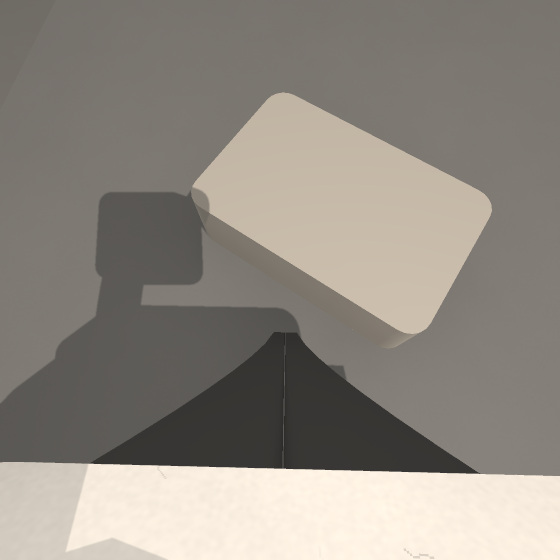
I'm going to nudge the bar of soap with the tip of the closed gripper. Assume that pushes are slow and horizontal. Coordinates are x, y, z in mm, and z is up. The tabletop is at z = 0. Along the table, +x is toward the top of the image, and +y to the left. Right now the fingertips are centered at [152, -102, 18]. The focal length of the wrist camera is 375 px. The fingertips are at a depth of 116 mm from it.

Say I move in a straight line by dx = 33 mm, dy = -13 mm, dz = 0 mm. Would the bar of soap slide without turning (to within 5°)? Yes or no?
Yes

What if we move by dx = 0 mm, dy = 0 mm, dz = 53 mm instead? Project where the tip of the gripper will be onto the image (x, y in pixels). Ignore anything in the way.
[286, 279]

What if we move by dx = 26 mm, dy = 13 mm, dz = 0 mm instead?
[244, 260]

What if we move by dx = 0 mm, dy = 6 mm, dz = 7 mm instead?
[264, 333]
